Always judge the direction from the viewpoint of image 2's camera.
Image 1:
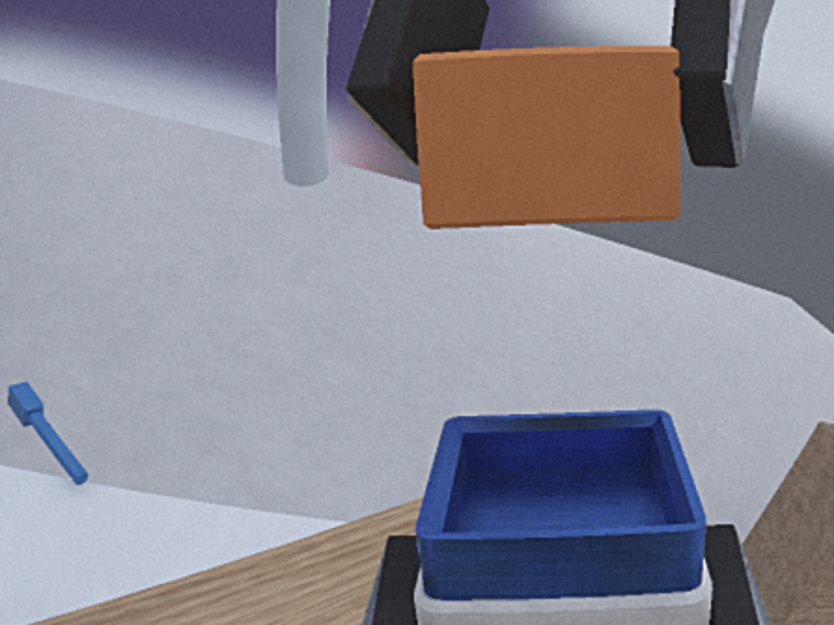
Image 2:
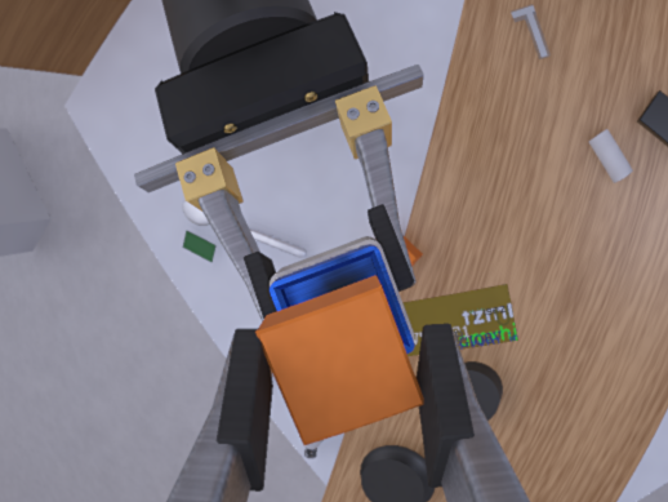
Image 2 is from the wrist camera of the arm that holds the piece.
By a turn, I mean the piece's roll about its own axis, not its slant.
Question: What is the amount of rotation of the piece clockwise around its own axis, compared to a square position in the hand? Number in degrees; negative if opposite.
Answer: -19.4

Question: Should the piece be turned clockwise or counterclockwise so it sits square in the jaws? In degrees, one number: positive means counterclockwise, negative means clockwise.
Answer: -19.4
